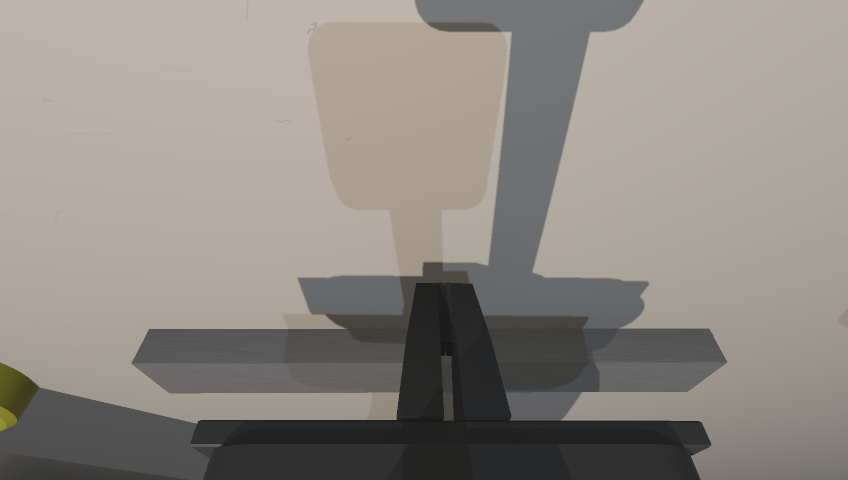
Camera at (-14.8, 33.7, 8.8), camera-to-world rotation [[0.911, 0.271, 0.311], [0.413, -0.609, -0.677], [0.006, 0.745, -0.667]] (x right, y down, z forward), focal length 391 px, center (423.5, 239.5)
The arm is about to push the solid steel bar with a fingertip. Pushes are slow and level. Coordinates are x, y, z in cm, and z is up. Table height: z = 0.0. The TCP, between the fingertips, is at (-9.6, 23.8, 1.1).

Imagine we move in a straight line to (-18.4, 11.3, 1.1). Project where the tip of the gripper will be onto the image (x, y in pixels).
(167, 381)

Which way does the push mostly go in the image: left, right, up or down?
left

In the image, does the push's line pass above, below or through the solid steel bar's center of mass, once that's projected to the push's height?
Above it

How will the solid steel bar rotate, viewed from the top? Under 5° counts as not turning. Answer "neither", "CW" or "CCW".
CCW

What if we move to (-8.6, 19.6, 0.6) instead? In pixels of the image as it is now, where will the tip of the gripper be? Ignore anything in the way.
(420, 334)
